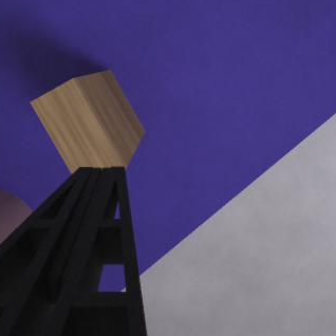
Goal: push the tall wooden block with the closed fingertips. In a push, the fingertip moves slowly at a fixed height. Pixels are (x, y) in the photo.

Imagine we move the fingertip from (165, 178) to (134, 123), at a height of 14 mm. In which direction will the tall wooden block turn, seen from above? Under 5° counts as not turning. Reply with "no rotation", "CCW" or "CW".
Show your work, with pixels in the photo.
In the photo, it goes mostly up.
The center of mass is at (99, 119). Projected to the push's height, it's at (109, 111).
The push's line passes right of the center of mass.
Pushing up, right of the center of mass, turns it counterclockwise.
Answer: CCW
